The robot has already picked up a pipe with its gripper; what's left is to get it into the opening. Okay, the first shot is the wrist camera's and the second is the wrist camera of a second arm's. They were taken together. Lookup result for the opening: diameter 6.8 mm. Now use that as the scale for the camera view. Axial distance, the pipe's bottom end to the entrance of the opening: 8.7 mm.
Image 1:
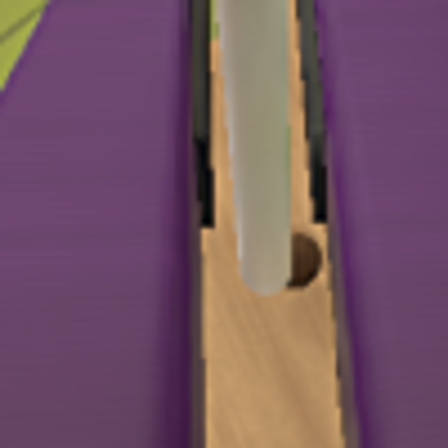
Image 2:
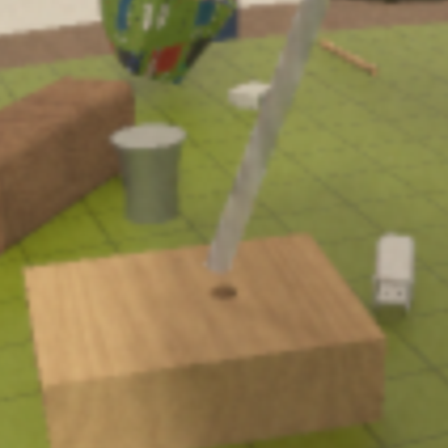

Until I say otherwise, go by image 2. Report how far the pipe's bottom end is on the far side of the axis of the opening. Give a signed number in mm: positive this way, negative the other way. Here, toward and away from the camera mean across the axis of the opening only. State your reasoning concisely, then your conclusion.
Image 2: tip at [217, 267], opening at [223, 292]
Image 1: tip at [265, 267], opening at [295, 259]
Let g be the gap along the axis, d the offset away from image 2's camera, and s the offset to the right in image 2
s ≈ -1.5 mm
In image 2 it looks 6.6 mm out along the axis: 0.9 g + 0.44 d = 6.6
In image 1 it looks 2.9 mm across the axis (down is positive): -0.59 d - 0.81 s = 2.9
Solving: g = 8.7 mm, d = -2.9 mm
Final answer: -2.9
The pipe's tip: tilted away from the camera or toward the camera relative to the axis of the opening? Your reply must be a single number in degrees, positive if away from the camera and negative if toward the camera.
4
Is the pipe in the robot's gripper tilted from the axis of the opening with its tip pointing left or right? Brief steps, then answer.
Tip at [217, 267]
50 mm back along its center line: [280, 93]
If it were straight, that would be at [211, 80]
The difference has a component of 68.9 px right
At about 4.16 px/mm, that's 68.9 / 4.16 = 16.6 mm
Its rear end leans asin(16.6 / 50) = 19° that way, so its tip points left
Final answer: left
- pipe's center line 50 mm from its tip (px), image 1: [258, 111]
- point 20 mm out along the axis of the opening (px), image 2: [221, 222]
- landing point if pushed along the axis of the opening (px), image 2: [218, 297]
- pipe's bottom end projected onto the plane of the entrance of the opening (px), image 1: [290, 286]
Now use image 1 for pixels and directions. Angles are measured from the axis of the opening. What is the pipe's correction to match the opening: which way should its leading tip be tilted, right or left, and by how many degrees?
Right, 20 degrees
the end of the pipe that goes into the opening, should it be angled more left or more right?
right
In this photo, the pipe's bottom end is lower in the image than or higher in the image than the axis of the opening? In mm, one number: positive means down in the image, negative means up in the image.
3.1
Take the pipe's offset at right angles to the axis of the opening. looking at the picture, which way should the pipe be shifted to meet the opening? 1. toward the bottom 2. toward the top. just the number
2
